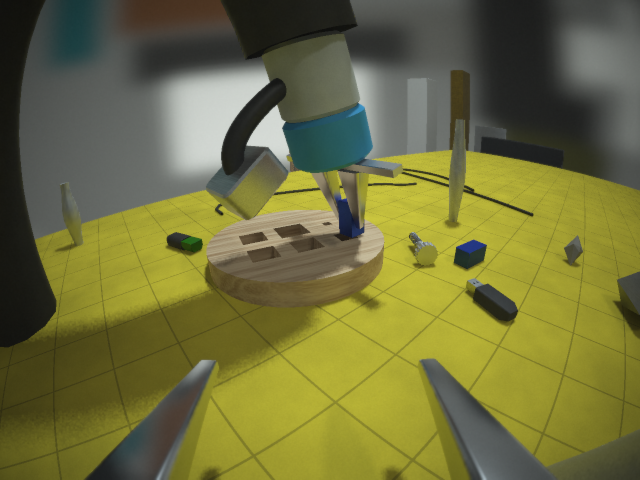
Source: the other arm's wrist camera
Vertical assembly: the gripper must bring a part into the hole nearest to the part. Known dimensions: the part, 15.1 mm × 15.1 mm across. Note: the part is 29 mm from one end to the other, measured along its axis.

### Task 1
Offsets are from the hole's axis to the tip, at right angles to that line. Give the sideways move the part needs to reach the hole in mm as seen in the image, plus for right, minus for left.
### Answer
-5 mm

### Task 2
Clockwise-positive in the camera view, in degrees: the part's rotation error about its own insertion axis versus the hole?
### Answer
-15°
